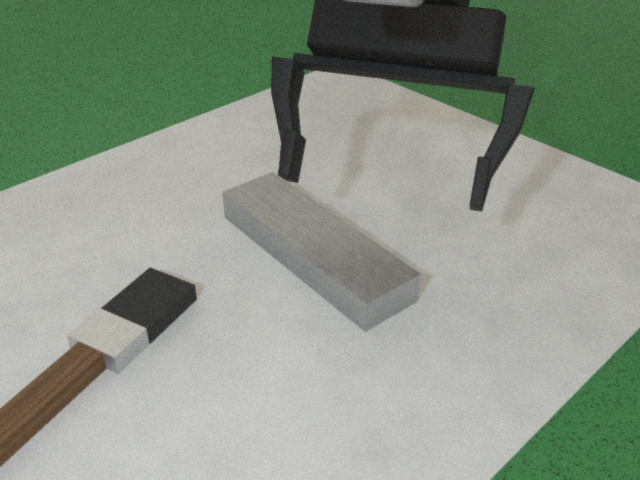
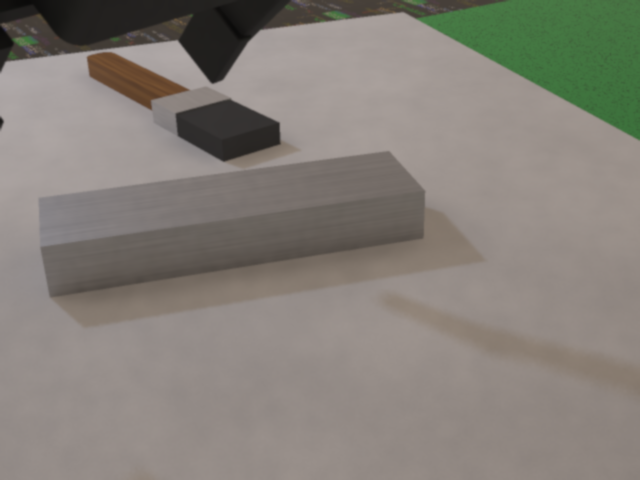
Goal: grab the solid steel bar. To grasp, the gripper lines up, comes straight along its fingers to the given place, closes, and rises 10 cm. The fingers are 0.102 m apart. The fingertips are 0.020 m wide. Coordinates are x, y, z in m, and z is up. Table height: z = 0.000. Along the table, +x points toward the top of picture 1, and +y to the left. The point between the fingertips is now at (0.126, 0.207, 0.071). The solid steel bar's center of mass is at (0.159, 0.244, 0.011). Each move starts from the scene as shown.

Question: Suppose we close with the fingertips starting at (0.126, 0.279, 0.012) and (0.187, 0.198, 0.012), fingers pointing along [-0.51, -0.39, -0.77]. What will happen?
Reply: It's held firmly, and lifts cleanly.

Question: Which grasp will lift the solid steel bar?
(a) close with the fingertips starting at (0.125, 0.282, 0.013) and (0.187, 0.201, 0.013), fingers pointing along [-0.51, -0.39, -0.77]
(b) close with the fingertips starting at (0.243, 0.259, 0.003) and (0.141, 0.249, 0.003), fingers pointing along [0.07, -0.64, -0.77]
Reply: (a)

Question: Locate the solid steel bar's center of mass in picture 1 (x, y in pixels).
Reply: (313, 243)

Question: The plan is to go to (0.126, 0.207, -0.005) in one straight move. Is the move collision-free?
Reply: No.

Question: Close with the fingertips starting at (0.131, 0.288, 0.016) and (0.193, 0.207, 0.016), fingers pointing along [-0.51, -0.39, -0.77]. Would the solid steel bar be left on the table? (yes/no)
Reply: no

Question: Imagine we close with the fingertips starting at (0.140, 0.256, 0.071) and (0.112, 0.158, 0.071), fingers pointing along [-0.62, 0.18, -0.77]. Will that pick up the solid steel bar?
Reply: No.

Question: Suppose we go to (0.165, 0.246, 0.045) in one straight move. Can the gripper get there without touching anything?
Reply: Yes.

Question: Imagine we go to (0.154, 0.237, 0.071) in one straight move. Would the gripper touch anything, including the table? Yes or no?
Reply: No

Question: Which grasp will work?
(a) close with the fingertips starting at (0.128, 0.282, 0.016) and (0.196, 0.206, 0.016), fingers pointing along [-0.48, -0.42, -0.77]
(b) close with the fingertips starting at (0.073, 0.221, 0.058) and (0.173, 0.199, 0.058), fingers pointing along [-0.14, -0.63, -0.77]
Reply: (a)

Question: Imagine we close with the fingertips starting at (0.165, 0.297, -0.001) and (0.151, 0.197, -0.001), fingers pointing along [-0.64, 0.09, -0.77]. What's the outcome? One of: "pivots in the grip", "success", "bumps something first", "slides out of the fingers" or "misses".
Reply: bumps something first

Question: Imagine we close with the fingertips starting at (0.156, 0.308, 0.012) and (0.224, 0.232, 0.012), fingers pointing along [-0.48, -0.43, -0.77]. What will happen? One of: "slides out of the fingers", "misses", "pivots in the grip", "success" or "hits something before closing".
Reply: pivots in the grip

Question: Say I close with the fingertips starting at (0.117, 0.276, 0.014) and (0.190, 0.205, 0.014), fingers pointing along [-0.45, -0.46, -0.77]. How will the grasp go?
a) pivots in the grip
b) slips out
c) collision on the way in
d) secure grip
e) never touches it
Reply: d

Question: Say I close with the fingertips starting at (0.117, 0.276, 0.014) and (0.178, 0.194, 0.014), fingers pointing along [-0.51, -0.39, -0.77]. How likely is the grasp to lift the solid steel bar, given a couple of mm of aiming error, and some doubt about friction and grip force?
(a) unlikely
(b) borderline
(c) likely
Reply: c
